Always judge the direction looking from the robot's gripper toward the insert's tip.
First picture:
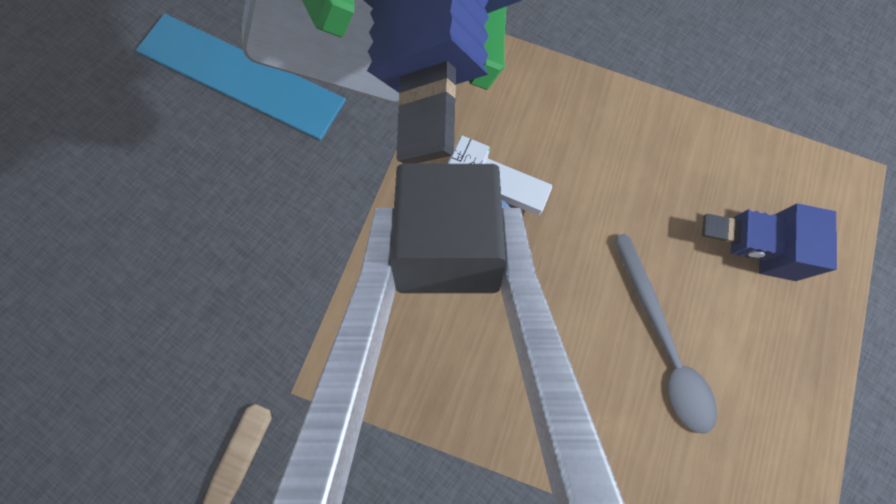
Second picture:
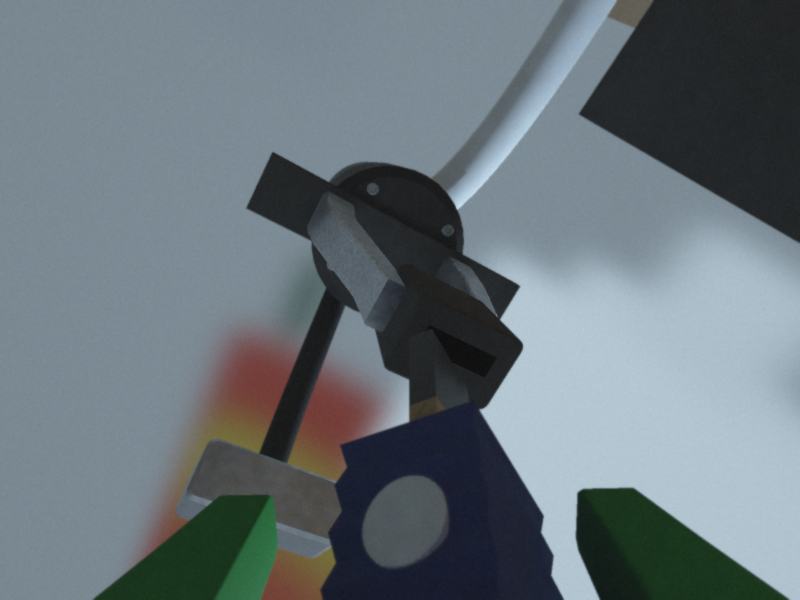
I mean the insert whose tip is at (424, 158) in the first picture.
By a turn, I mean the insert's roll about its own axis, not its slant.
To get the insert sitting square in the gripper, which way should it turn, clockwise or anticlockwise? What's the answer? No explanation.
Clockwise
